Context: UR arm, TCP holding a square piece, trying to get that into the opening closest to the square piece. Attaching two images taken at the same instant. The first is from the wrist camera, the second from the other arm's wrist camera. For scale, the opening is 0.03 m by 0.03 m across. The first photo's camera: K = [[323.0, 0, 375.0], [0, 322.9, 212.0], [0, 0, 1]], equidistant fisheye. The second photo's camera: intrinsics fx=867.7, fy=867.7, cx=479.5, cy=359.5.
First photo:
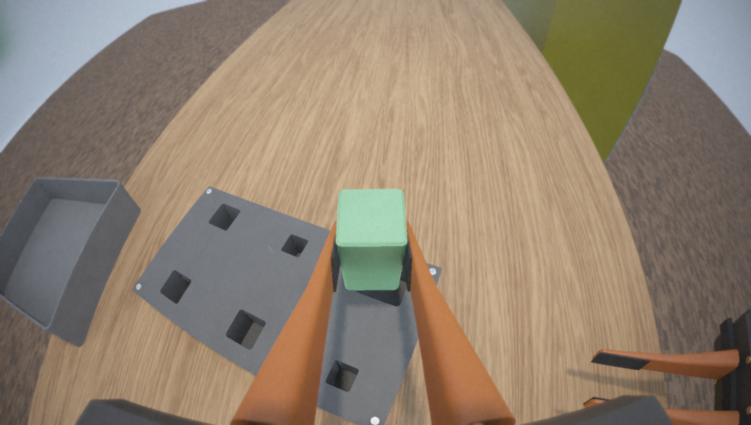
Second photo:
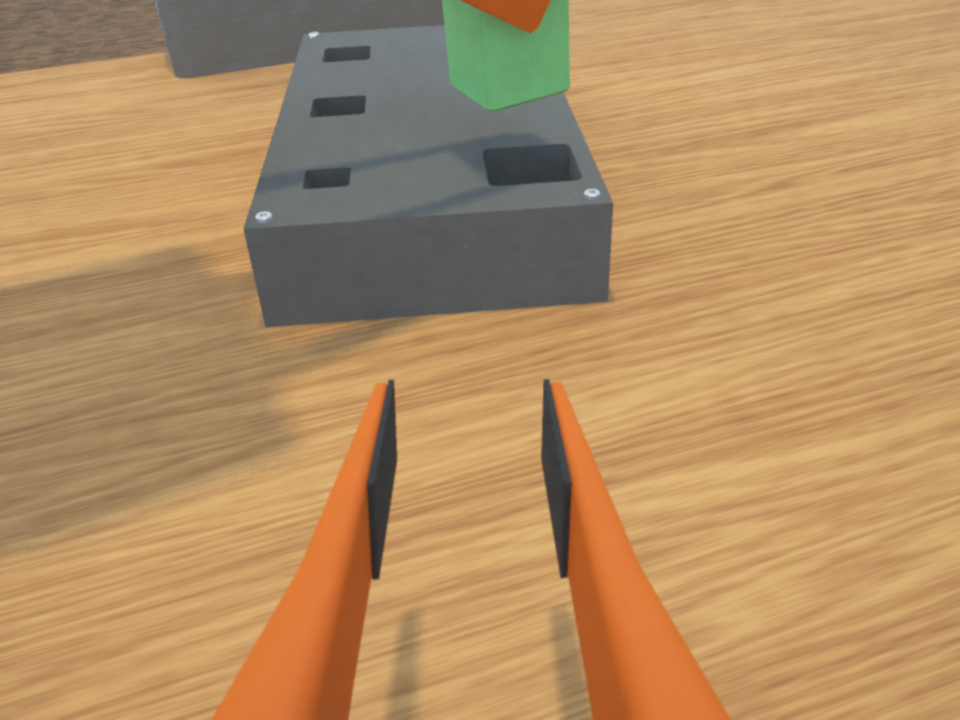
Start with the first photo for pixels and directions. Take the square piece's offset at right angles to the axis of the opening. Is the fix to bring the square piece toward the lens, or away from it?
Away from the lens, 3.1 mm.

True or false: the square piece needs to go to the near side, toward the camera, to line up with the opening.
False

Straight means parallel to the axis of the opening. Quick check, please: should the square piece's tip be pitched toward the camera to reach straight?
Yes

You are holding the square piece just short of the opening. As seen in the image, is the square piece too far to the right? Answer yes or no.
No

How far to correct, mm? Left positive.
-8.1 mm

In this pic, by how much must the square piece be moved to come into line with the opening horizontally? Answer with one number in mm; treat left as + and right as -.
-8.1 mm

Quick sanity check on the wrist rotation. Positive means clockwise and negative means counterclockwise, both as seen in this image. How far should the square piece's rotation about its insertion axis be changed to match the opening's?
23°
